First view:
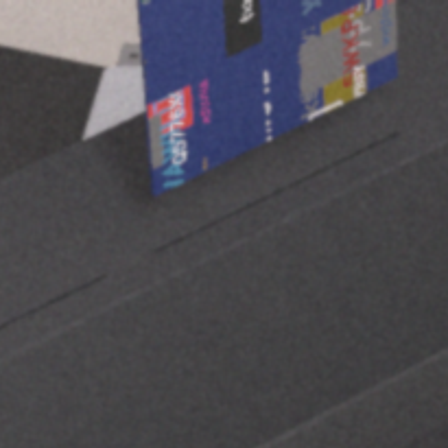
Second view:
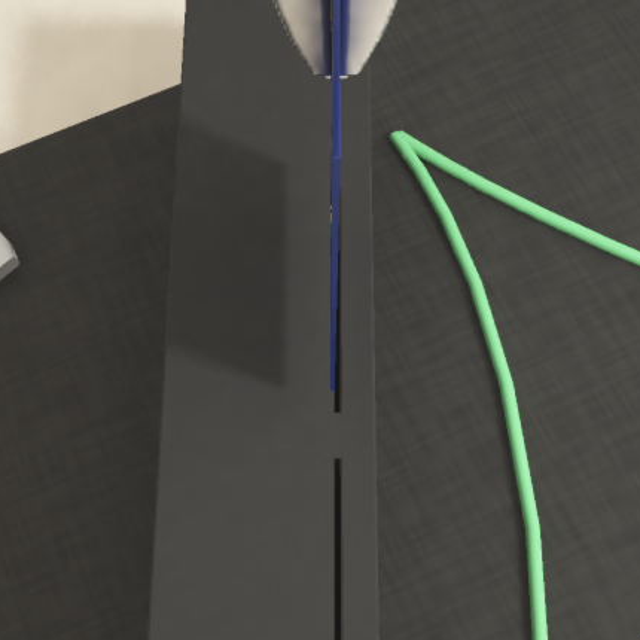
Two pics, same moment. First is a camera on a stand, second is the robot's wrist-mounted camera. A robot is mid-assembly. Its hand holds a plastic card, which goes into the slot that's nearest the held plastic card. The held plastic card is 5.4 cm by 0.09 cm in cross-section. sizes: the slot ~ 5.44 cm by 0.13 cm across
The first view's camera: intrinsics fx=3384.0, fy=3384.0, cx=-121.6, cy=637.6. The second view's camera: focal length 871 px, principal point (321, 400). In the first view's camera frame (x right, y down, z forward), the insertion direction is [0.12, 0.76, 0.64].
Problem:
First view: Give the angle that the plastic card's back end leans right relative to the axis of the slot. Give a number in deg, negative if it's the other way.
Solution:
0

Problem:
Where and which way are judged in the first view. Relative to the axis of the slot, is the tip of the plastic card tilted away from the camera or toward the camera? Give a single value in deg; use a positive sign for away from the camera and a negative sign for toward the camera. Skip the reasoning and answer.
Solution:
1

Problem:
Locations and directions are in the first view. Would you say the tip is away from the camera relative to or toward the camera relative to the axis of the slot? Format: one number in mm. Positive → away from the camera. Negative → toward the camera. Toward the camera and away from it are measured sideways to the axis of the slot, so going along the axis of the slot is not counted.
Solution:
1.5
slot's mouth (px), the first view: (277, 190)
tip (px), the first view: (276, 135)
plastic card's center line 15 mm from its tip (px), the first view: (272, 61)
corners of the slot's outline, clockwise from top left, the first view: (156, 246), (389, 133), (394, 135), (160, 249)
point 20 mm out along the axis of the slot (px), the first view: (272, 92)
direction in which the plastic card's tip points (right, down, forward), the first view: [0.12, 0.75, 0.65]
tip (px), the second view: (332, 270)
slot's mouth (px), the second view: (336, 295)
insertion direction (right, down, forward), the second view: [0.02, 0.30, 0.95]
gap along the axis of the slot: 10.3 mm
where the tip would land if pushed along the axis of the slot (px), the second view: (332, 290)
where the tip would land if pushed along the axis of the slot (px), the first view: (278, 185)

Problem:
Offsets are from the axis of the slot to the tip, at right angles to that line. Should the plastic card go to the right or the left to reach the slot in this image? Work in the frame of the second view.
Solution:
The right

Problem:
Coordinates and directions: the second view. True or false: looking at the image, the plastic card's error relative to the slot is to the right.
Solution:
False

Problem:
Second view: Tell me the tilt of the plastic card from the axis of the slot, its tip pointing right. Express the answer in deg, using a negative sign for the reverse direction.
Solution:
-1
